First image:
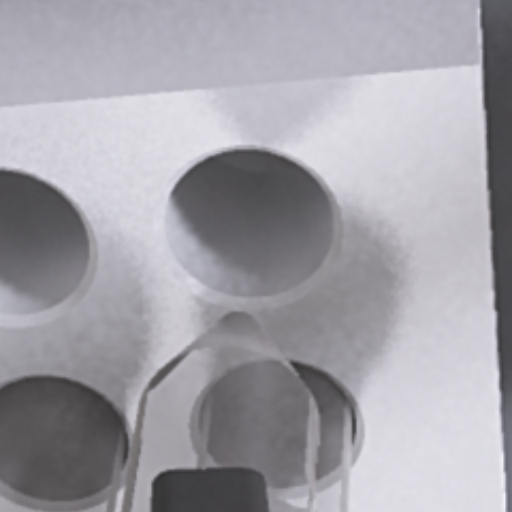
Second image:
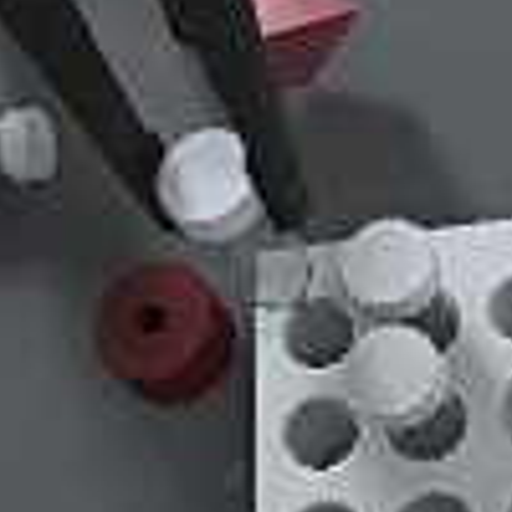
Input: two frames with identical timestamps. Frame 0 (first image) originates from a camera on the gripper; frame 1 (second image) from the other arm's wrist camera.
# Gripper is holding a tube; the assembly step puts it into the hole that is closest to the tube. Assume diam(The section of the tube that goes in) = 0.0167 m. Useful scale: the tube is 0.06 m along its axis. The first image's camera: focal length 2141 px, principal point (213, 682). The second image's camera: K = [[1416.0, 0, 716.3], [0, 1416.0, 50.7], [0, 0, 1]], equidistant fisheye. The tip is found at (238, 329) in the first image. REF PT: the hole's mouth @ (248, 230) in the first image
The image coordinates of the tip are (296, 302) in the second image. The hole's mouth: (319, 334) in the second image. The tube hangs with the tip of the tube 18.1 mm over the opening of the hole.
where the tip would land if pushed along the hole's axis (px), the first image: (250, 229)
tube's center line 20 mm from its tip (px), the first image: (224, 455)
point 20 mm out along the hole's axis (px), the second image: (294, 300)
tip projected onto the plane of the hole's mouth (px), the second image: (318, 333)
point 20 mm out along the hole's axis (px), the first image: (235, 341)
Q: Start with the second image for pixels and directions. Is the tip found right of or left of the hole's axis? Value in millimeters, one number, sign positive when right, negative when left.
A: -0.1
